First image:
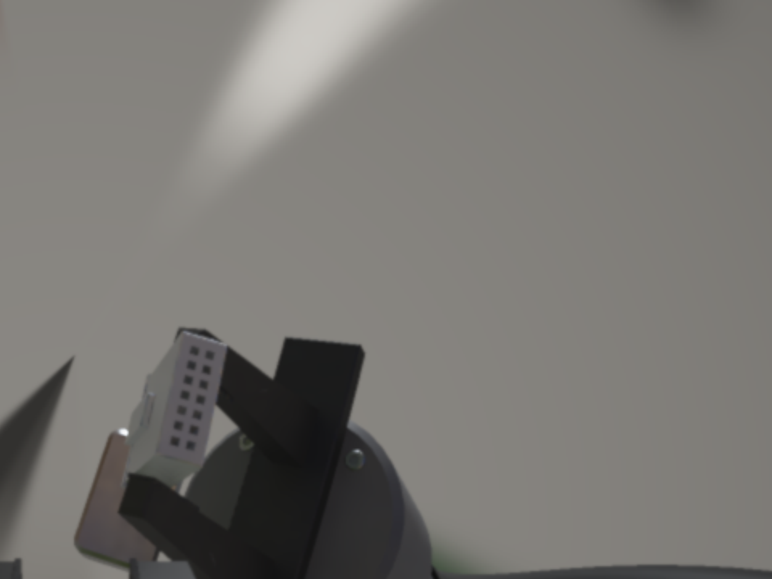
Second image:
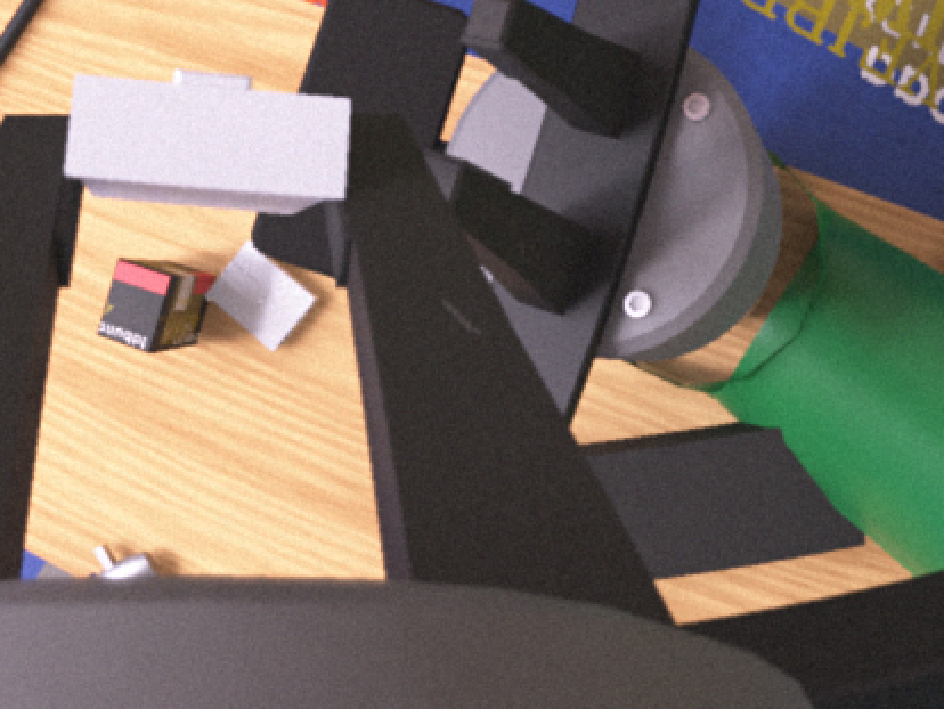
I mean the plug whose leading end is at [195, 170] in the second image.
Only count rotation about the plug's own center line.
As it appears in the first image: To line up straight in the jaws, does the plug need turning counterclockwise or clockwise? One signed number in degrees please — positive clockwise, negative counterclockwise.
5
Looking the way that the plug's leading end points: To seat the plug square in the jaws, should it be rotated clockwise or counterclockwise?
counterclockwise
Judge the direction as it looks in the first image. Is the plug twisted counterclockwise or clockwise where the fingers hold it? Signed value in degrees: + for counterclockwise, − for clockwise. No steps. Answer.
5
